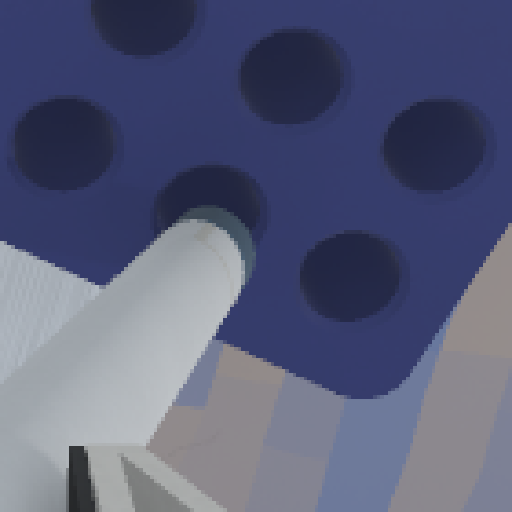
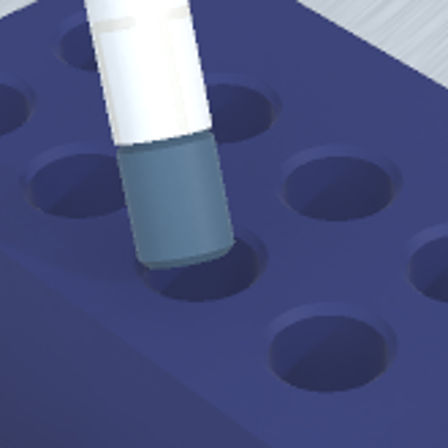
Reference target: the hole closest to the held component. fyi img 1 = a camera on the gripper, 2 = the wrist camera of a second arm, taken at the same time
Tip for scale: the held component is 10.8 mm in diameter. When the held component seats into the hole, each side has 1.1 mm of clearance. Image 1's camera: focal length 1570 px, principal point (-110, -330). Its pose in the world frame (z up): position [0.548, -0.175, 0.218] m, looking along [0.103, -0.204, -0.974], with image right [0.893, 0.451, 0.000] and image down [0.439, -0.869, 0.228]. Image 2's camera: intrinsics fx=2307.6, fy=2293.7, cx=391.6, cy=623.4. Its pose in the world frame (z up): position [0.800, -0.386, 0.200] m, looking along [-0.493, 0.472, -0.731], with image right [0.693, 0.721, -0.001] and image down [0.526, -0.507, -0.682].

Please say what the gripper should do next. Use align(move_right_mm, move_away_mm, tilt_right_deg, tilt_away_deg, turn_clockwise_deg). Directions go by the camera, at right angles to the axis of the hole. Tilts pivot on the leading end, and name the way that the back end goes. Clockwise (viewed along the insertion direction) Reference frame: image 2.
align(1.4, 2.9, 7, -30, 0)
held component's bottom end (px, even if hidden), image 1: (212, 250)
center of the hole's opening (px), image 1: (210, 216)
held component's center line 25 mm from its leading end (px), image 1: (184, 284)
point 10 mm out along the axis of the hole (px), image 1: (226, 262)
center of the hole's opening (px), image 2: (201, 259)
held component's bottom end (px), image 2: (188, 259)
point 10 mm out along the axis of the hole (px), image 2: (195, 186)
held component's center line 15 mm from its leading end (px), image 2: (161, 124)
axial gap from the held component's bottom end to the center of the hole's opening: 2.4 mm
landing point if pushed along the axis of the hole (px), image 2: (189, 276)
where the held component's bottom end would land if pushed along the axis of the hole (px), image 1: (208, 239)
